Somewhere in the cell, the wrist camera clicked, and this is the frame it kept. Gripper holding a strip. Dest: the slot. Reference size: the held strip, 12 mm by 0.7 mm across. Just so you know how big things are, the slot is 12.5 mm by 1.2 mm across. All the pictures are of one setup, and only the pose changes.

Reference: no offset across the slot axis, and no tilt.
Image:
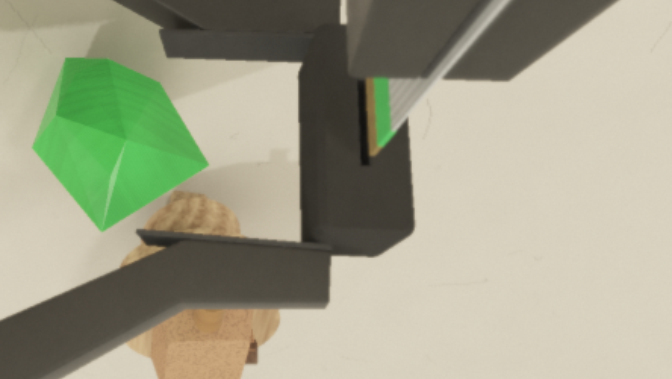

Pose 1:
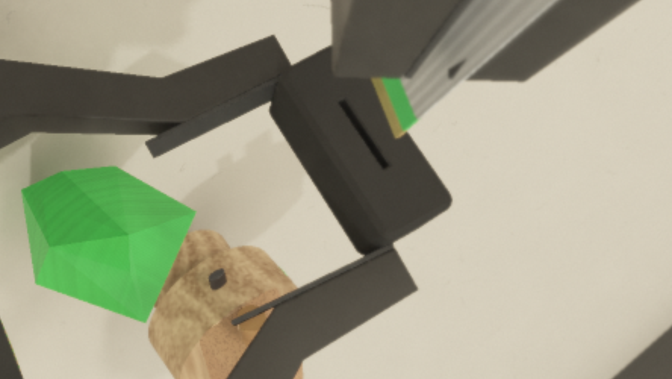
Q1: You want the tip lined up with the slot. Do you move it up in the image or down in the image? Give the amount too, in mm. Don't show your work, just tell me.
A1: up, 0.2 mm
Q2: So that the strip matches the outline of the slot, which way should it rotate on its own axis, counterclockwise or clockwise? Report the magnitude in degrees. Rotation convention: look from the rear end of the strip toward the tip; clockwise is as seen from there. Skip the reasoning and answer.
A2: counterclockwise, 11 deg
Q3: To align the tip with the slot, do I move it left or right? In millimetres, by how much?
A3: right, 1.5 mm
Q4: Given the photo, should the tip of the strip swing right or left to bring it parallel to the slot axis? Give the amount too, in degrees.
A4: left, 2 deg
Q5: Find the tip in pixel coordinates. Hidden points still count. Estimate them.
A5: [381, 96]

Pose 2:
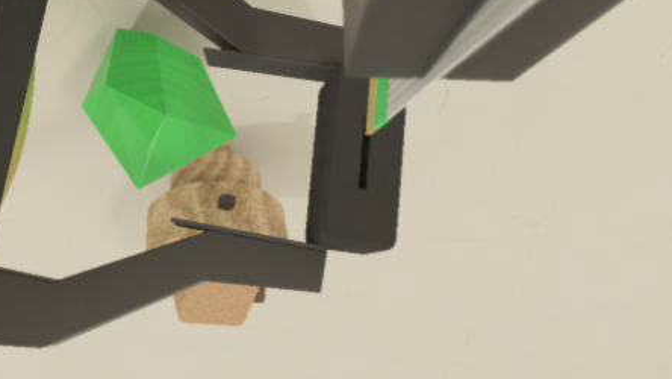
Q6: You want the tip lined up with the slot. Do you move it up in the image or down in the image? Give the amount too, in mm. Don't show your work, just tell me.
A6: down, 3.7 mm
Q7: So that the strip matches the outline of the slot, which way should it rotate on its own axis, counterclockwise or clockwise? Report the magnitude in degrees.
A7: 0 deg
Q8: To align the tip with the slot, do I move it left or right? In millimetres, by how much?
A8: right, 5.1 mm
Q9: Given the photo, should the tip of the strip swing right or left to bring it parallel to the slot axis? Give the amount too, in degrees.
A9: 0 deg
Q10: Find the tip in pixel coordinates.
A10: [372, 90]

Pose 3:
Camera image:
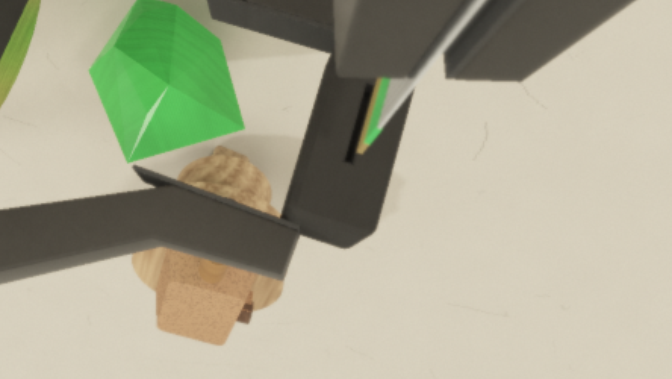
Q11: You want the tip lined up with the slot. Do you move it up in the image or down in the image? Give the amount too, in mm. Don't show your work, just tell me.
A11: up, 1.4 mm
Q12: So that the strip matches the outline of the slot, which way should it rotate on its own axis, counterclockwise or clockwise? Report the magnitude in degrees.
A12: counterclockwise, 1 deg
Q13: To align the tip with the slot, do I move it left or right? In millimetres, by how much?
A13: right, 0.6 mm
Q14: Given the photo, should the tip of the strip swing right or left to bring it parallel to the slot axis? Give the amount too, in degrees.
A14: right, 2 deg
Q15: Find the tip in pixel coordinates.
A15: [370, 112]
